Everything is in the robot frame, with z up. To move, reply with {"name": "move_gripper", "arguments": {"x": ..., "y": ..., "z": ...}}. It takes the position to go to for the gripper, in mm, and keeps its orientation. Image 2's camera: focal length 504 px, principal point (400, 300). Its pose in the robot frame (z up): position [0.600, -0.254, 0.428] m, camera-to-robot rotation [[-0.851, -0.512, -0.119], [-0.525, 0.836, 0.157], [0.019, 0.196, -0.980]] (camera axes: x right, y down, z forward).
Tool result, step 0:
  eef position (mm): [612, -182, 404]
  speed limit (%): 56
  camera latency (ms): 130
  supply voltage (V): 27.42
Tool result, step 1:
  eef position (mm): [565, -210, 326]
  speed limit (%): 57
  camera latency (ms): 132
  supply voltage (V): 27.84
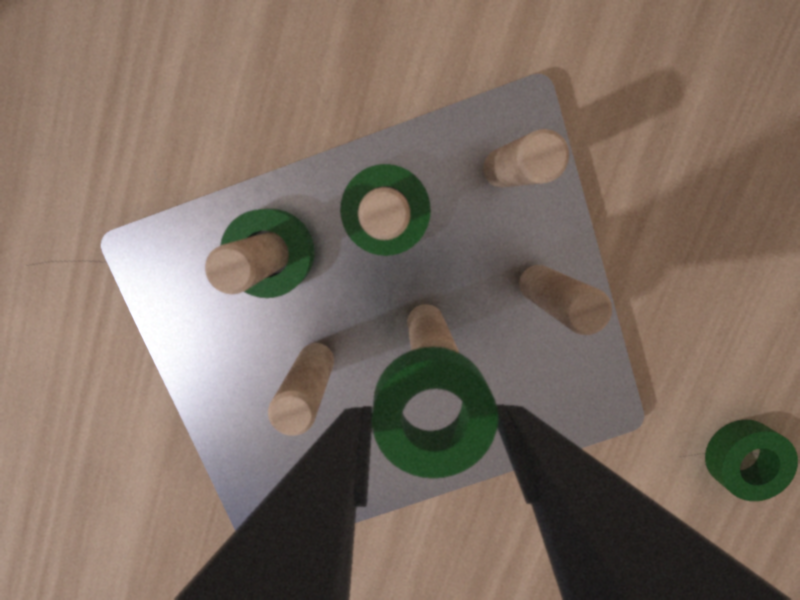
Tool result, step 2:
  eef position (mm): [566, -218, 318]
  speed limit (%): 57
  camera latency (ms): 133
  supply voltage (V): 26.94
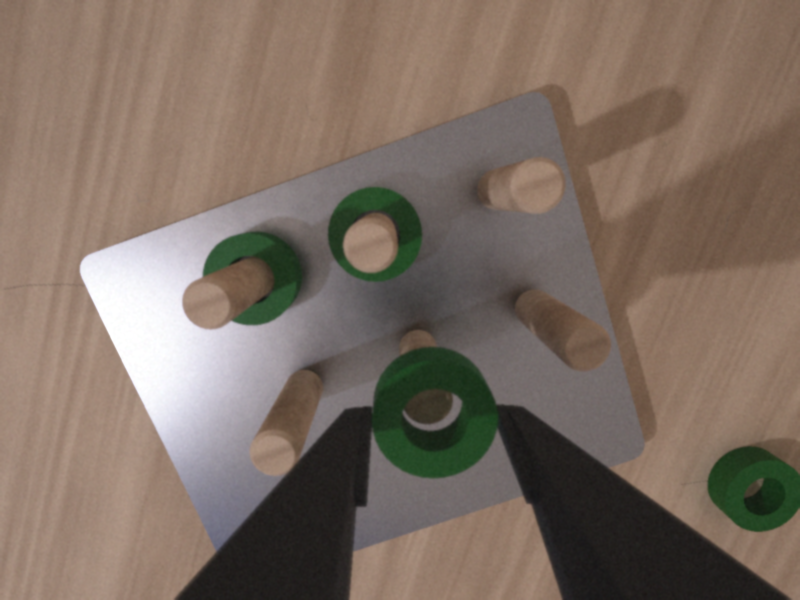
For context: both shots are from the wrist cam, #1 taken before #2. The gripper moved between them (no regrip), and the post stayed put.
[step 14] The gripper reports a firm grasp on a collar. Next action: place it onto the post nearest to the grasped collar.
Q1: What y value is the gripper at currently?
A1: -218
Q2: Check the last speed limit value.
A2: 57%
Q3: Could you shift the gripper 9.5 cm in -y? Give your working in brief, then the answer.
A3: Now at [566, -218, 318]
Move by [0, -95, 0]
x: 566 + 0 = 566
y: -218 - 95 = -313
z: 318 + 0 = 318
Final answer: {"name": "move_gripper", "arguments": {"x": 566, "y": -313, "z": 318}}
